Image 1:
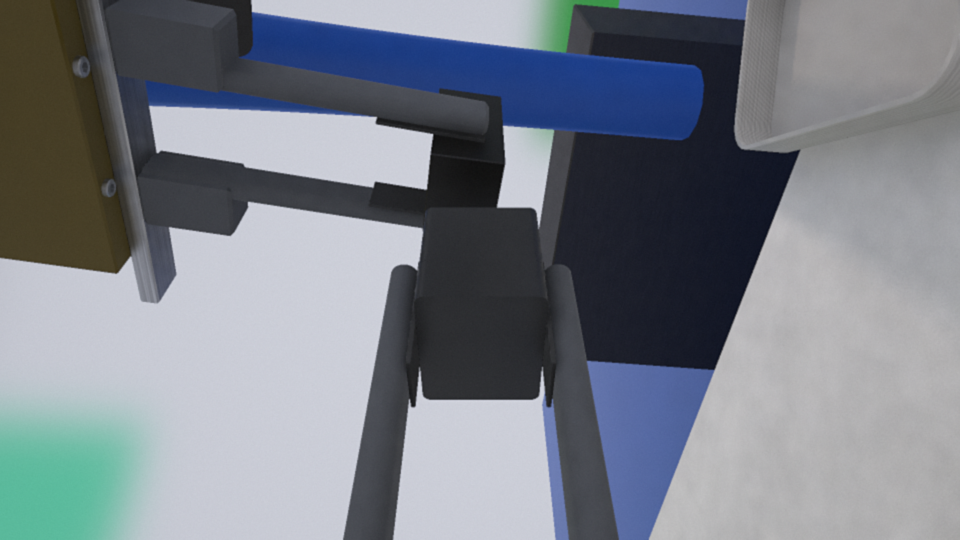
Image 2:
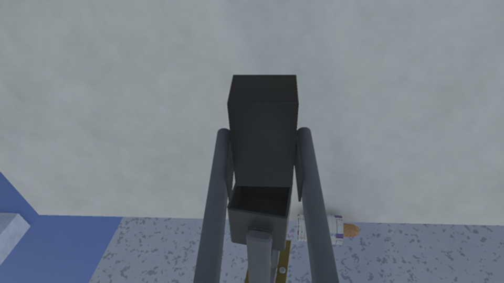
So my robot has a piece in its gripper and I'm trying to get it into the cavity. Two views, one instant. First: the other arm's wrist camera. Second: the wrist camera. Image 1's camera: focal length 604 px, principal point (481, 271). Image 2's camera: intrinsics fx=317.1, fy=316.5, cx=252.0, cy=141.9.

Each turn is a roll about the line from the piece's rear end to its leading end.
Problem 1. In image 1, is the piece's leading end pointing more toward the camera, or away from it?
toward
